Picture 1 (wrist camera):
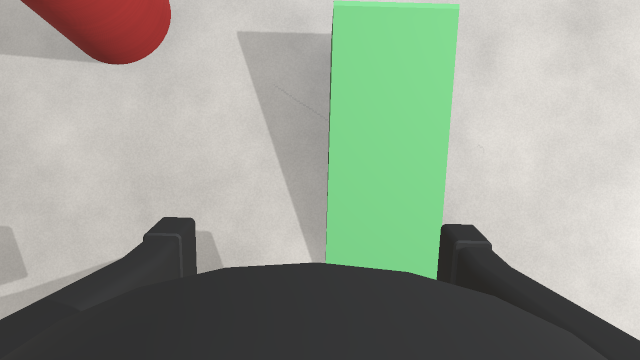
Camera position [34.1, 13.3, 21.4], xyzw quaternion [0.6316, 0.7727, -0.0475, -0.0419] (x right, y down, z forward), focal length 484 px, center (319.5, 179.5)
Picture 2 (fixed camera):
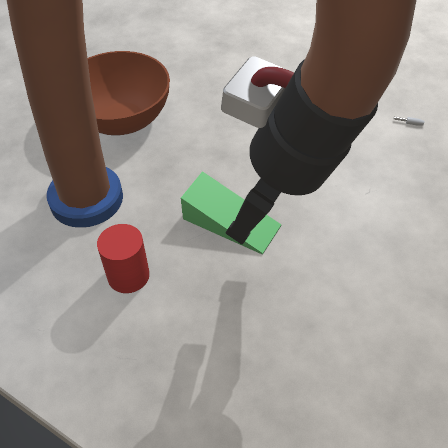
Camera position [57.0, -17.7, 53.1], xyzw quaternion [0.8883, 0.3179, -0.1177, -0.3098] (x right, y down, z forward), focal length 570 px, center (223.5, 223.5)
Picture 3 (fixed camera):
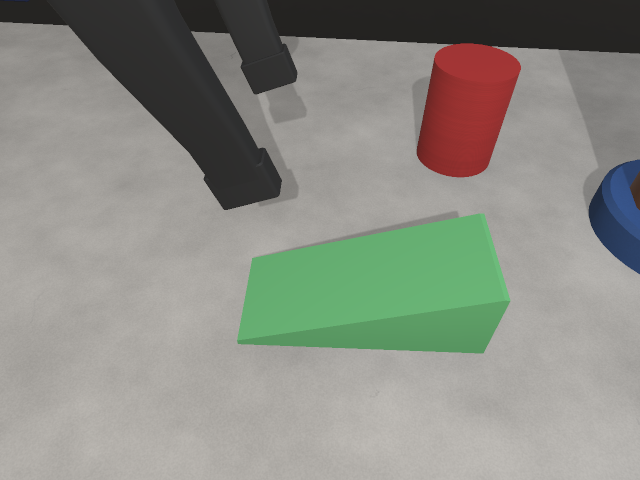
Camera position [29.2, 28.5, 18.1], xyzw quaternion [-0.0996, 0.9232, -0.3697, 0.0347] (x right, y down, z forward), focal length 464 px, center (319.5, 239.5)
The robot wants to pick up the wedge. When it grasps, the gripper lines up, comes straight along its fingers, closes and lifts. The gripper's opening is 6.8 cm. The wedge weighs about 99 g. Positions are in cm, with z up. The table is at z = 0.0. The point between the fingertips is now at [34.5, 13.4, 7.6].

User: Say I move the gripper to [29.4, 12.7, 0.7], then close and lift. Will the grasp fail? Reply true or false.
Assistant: true

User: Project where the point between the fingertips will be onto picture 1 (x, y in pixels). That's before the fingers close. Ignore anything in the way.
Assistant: [325, 130]

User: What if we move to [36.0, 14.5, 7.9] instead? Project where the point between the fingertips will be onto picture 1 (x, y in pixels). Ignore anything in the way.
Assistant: [346, 319]

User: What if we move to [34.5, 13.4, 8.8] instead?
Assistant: [317, 257]

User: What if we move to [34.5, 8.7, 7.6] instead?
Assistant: [157, 223]
